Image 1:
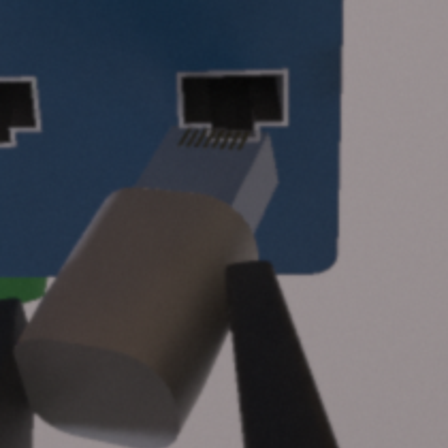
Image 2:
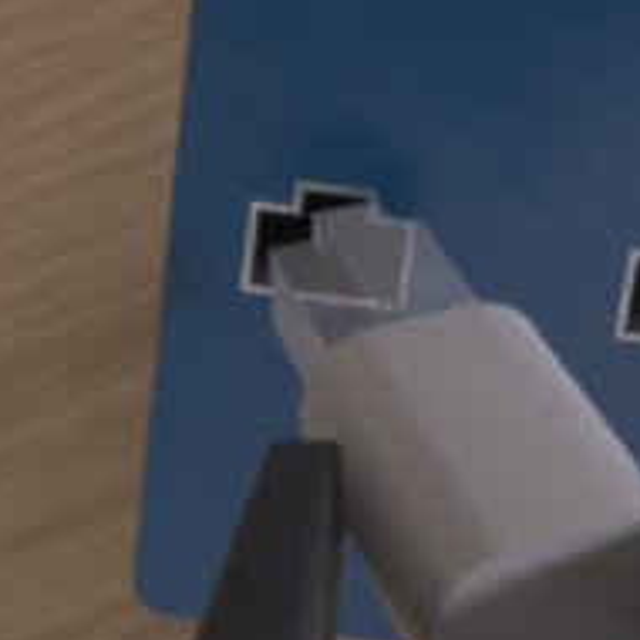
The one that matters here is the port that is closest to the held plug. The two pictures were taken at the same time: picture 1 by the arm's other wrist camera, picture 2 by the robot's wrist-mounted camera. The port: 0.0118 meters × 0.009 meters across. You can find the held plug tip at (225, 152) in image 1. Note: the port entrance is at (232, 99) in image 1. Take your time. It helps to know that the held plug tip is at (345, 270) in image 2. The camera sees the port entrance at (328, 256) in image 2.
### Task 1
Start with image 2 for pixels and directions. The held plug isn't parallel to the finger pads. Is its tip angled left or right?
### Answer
Left
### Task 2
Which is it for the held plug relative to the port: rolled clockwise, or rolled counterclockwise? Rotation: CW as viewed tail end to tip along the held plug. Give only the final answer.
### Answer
Counterclockwise
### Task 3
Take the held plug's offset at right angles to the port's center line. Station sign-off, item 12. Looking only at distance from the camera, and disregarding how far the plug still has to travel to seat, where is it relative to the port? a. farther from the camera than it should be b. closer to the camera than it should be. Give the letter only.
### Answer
b
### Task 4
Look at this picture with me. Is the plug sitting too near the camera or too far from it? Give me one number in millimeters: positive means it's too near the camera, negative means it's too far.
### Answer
+2.7 mm
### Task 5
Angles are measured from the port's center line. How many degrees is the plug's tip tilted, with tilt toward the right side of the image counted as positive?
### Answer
-21.4°
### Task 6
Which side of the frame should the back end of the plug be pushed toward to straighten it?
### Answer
Left
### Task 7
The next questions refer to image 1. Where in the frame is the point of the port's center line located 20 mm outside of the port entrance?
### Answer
(245, 208)
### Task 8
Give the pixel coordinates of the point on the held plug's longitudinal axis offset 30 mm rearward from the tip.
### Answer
(125, 333)
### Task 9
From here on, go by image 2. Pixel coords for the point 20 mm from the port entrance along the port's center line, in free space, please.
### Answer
(314, 405)
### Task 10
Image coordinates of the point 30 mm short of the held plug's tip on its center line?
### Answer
(509, 529)
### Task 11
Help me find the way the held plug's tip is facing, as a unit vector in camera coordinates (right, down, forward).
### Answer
[-0.32, -0.33, 0.89]
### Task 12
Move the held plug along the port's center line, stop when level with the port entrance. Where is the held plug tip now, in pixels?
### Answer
(349, 227)
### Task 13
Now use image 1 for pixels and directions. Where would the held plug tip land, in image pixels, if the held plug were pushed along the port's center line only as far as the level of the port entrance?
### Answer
(221, 118)
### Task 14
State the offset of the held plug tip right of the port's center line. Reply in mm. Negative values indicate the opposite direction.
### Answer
-1.5
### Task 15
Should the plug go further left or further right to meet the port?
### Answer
right
